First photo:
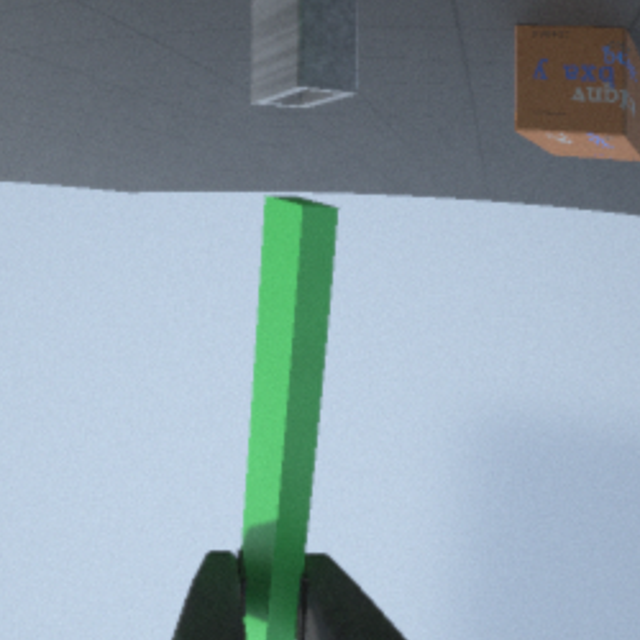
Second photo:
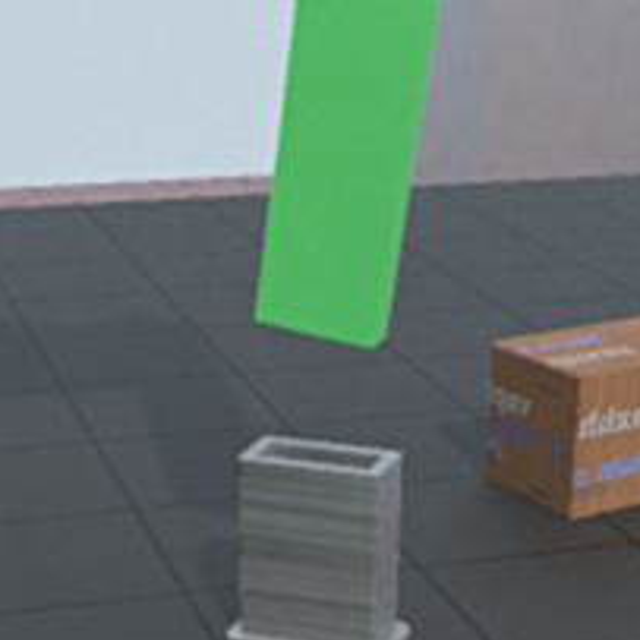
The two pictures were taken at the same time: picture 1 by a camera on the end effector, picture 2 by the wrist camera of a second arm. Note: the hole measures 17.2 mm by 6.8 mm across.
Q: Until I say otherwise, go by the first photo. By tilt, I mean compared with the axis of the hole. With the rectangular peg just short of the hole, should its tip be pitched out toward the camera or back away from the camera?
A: Back away from the camera

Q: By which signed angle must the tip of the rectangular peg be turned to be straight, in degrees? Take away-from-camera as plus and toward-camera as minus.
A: +7.4°

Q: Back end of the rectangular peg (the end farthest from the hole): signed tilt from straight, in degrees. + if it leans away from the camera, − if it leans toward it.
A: 7.4°

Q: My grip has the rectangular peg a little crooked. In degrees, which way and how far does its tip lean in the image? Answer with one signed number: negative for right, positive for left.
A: -2.8°

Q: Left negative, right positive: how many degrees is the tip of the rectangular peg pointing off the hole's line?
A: 2.8°
